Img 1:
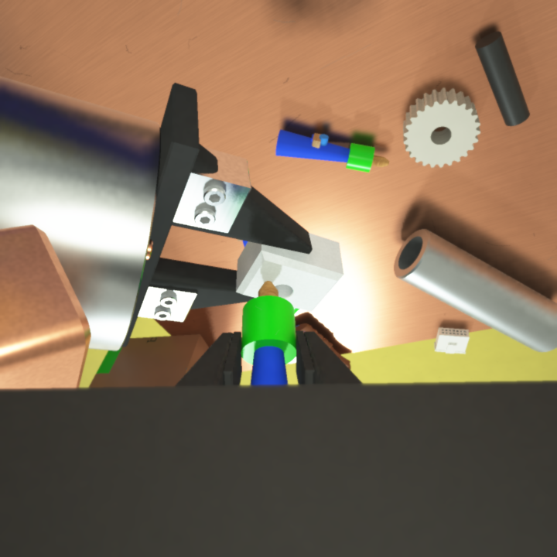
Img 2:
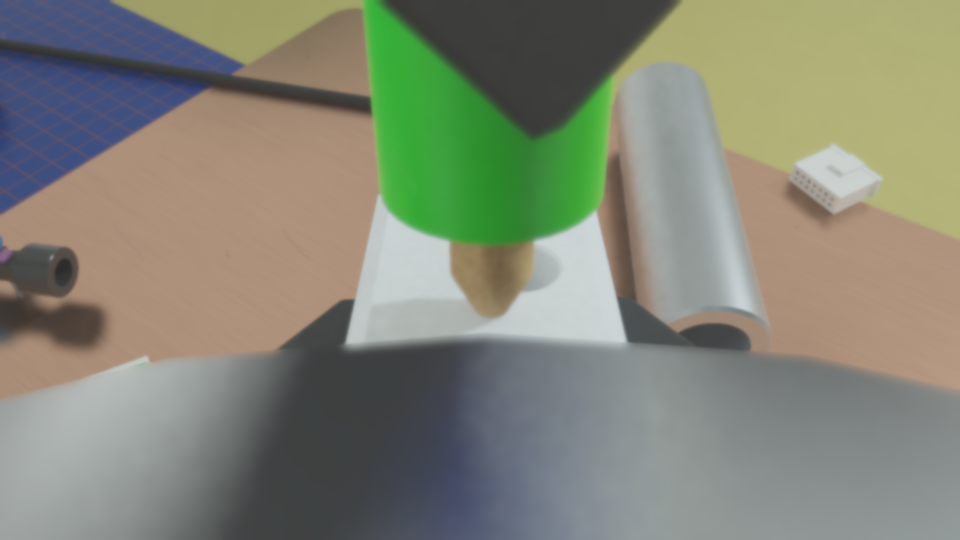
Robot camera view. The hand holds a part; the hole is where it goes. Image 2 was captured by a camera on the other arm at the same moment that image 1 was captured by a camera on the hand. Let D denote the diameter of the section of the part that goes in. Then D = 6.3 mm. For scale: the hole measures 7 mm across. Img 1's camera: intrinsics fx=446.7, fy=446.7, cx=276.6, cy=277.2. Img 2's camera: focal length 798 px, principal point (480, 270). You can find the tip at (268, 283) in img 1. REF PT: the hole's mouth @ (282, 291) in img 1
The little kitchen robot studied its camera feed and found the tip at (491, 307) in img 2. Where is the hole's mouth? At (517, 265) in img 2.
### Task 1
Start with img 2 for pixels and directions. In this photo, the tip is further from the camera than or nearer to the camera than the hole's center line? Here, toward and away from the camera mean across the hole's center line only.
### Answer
nearer
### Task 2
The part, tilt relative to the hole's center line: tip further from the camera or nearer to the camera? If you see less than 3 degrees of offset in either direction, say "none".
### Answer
none
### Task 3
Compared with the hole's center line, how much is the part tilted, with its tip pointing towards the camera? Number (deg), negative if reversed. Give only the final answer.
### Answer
0
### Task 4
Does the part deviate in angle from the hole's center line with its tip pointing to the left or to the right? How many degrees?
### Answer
0 degrees
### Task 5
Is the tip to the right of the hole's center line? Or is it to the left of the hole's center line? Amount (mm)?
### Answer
2.1 mm left
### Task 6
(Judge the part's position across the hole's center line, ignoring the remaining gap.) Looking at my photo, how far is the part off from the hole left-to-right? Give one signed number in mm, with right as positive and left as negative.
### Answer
-2.1 mm
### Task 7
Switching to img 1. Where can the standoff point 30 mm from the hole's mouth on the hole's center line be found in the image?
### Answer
(285, 376)
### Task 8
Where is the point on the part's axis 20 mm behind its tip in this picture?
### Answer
(268, 337)
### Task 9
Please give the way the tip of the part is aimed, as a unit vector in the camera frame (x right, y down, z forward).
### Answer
[-0.02, -0.77, 0.64]
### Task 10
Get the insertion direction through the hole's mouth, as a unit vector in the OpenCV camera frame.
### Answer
[-0.02, -0.77, 0.64]
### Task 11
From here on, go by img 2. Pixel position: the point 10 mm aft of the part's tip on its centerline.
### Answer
(491, 194)
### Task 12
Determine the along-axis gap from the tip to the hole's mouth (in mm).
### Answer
0.1
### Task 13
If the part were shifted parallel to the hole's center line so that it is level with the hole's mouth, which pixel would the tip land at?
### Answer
(491, 309)
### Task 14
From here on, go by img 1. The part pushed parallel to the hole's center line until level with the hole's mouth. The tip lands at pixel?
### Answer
(268, 283)
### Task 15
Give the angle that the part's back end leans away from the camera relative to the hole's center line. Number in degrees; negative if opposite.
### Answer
0
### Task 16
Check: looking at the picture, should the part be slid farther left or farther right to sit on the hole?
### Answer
Farther right
